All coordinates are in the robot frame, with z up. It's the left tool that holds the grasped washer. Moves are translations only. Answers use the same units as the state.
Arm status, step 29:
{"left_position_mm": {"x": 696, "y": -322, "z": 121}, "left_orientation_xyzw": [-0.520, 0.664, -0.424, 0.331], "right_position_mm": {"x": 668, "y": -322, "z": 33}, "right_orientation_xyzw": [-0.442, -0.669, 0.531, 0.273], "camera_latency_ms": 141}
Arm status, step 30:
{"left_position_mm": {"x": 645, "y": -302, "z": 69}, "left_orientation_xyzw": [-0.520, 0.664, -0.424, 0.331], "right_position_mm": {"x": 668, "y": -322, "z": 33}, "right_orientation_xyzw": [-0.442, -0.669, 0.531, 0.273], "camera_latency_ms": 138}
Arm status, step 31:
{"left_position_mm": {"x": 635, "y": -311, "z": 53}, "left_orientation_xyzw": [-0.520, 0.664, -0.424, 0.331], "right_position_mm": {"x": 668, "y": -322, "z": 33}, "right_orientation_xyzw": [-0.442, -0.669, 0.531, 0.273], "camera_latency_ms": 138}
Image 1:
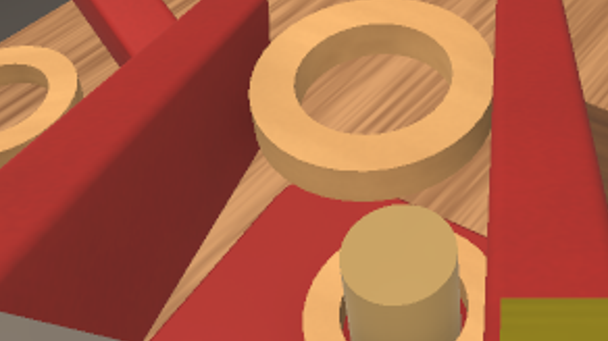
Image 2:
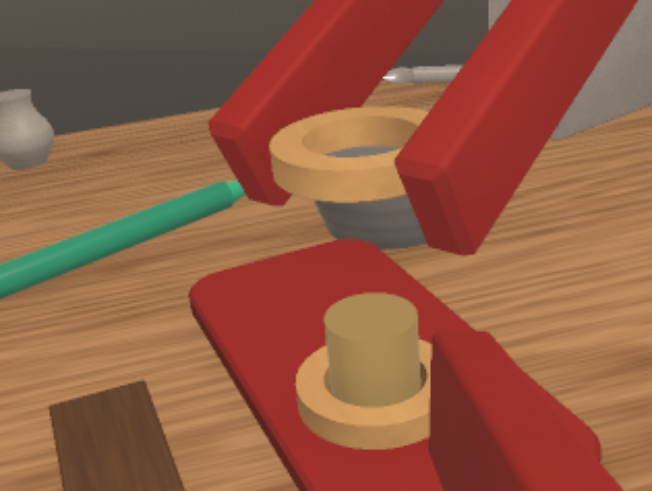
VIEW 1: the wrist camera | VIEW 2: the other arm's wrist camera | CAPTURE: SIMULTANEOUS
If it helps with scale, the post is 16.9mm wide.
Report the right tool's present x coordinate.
668
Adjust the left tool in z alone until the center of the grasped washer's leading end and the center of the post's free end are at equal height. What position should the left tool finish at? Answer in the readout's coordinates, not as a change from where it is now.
{"x": 635, "y": -311, "z": 24}
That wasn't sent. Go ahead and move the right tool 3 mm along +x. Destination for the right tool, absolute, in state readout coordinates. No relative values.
{"x": 671, "y": -322, "z": 33}
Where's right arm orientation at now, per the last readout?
[-0.442, -0.669, 0.531, 0.273]
